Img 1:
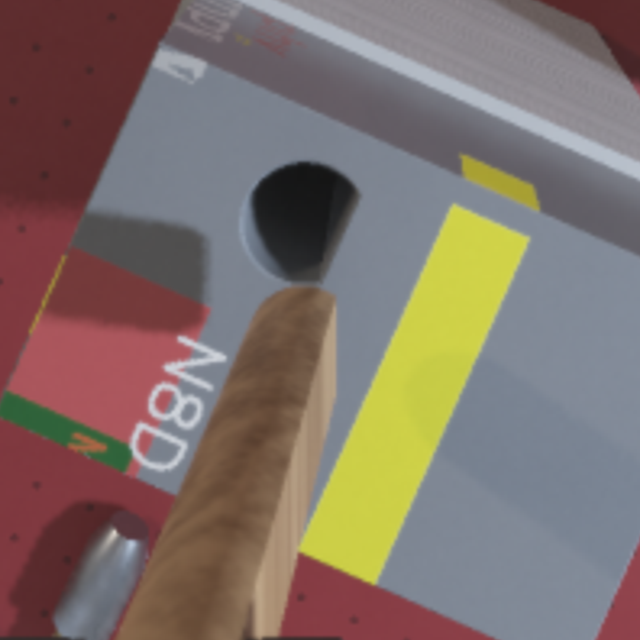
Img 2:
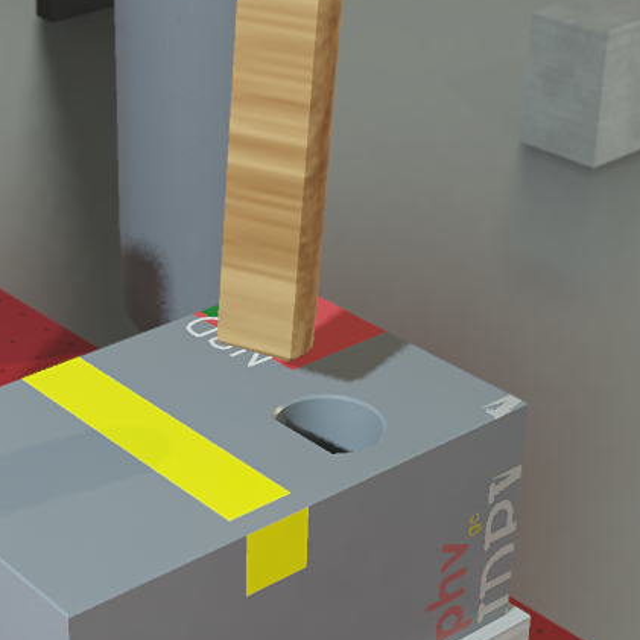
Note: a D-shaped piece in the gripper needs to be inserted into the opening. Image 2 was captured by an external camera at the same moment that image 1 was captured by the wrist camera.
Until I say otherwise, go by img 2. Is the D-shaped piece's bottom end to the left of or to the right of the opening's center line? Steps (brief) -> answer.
Leading end at (264, 345), opening at (328, 423)
Gap along the axis ≈ 10.2 mm
Pushed straight in, it lands at (263, 410)
Its miss has a component of 65.5 px left
Scale that way ≈ 7.42 px/mm
Offset = 65.5 / 7.42 = 8.8 mm
=> left
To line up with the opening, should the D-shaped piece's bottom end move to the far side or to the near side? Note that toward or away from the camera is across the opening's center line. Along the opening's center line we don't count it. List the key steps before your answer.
Img 2: leading end at (264, 345), opening at (328, 423)
Img 1: leading end at (305, 339), opening at (303, 224)
Let g be the gap along the axis, d the offset away from img 2's camera, and s the offset to the right in img 2
s ≈ -8.8 mm
In img 2 it looks 10.0 mm out along the axis: 0.86 g + 0.51 d + 0.01 s = 10.0
In img 1 it looks 2.8 mm across the axis (right is positive): -0.82 d - 0.57 s = 2.8
Solving: g = 10.1 mm, d = 2.7 mm
=> near side
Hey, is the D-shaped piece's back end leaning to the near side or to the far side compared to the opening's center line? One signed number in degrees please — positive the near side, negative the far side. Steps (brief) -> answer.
If it were straight, the D-shaped piece would be seen about 61° from end-on
It's seen about 64° from end-on
Its back end leans 64 - 61 = 3° to the far side, so its leading end points to the near side
=> -3
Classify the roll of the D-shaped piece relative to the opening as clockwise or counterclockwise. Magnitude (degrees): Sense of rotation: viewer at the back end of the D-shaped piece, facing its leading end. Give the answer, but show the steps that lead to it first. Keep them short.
Across its leading end, its midline runs from (227, 335) to (302, 354)
Matched to the opening, that would run from (237, 330) to (292, 360)
So it's rolled about 24° counterclockwise
=> 24° counterclockwise
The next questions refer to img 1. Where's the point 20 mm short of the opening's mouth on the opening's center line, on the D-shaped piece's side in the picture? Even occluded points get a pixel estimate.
(288, 296)
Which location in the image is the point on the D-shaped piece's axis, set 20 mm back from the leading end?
(275, 432)
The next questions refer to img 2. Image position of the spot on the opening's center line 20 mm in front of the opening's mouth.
(333, 290)
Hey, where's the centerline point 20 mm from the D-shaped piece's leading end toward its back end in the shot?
(274, 206)
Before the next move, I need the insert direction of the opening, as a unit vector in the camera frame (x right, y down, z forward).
[0.04, 0.89, 0.46]
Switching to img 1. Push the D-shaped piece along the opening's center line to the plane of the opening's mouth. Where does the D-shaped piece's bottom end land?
(311, 300)
